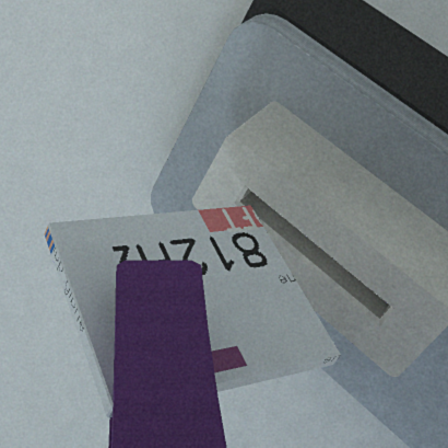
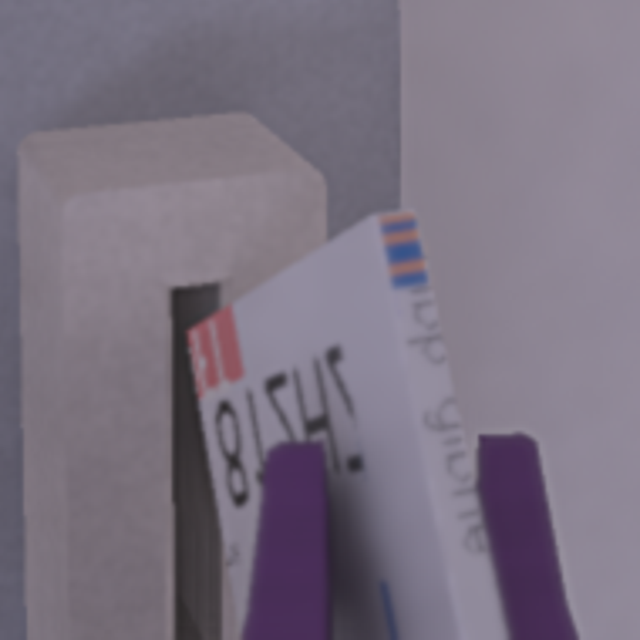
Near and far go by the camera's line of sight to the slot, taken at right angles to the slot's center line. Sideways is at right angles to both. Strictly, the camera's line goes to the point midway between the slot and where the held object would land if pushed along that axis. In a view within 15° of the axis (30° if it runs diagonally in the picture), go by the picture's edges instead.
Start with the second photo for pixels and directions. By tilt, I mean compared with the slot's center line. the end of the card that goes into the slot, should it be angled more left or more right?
right
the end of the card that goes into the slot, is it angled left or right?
left
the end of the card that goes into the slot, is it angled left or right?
left
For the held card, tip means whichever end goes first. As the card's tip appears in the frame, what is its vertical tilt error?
Tip tilted down
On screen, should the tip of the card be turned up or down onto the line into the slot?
up
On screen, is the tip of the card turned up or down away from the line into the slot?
down
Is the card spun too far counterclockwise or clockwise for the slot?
Counterclockwise
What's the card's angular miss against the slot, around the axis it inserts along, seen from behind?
2 degrees counterclockwise
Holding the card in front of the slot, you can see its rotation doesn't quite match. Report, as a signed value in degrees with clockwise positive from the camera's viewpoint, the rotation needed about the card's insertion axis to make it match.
+2 degrees
